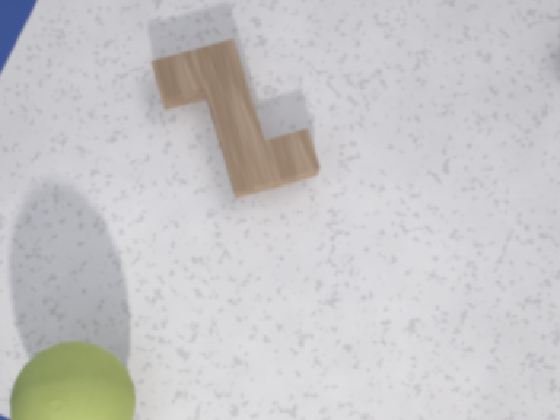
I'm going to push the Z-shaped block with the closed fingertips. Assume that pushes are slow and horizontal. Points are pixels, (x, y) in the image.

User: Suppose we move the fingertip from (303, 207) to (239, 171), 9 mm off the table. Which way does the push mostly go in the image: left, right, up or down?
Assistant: left

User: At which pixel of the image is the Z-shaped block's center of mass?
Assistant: (234, 119)

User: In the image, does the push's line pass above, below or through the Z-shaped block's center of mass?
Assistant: Below it

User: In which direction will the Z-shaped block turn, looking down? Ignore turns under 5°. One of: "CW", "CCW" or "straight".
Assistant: CW
